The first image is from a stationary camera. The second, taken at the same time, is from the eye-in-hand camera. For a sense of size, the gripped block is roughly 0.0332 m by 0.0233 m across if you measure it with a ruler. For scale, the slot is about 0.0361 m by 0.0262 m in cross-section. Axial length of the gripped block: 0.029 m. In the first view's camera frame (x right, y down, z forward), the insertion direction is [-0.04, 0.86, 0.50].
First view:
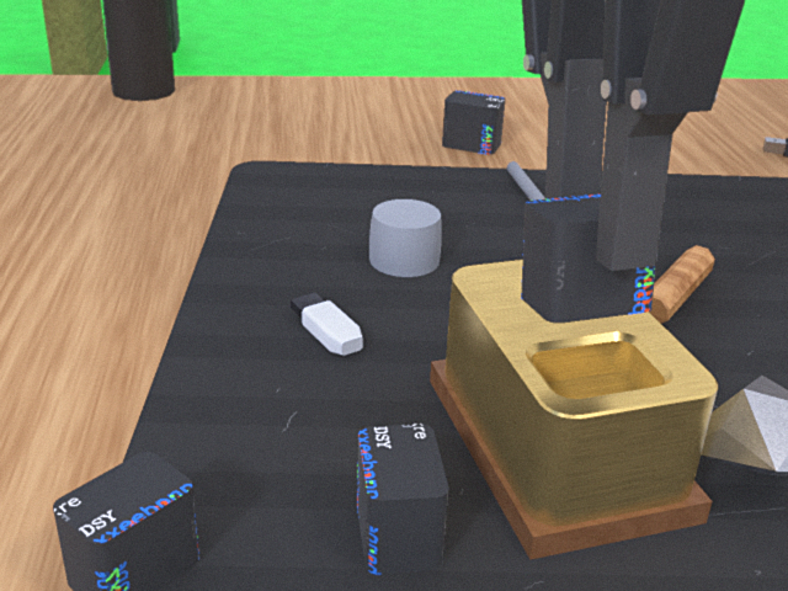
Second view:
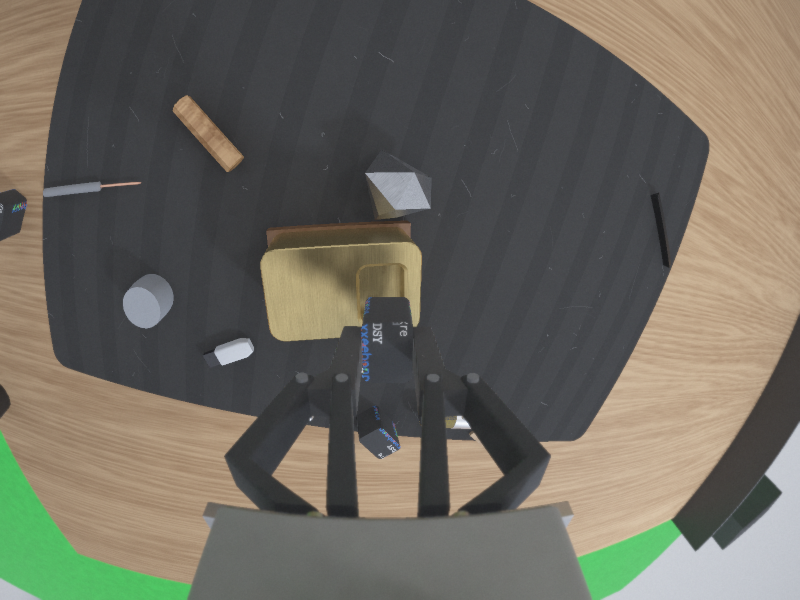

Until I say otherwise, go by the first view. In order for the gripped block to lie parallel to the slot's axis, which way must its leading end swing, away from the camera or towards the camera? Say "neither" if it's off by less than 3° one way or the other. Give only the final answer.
Away
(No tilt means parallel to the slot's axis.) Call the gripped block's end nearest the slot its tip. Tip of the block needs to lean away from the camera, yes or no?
Yes
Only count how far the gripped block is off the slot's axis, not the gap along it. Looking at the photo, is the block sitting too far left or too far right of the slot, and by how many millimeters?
Too far left, 6.6 mm
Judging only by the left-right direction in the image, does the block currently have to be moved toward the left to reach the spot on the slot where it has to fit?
No
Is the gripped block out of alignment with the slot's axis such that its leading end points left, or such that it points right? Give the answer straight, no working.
Right
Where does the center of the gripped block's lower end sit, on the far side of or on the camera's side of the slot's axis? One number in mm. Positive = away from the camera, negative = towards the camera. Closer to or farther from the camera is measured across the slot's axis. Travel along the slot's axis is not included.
-3.3
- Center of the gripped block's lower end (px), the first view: (585, 302)
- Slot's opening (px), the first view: (598, 363)
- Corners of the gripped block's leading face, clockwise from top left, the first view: (516, 294), (616, 283), (656, 311), (550, 324)
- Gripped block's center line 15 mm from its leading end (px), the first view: (588, 254)
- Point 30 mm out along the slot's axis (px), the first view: (613, 277)
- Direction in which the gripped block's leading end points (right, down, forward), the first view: [0.01, 0.93, 0.37]
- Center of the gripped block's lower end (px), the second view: (387, 325)
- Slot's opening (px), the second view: (382, 296)
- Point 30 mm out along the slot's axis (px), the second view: (391, 319)
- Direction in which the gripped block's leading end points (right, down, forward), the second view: [-0.03, -0.40, 0.92]
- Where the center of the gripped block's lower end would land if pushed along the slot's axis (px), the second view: (381, 308)
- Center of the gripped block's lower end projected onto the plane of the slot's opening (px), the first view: (575, 365)
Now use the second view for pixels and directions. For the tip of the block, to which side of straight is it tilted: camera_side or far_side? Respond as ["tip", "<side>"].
["tip", "far_side"]
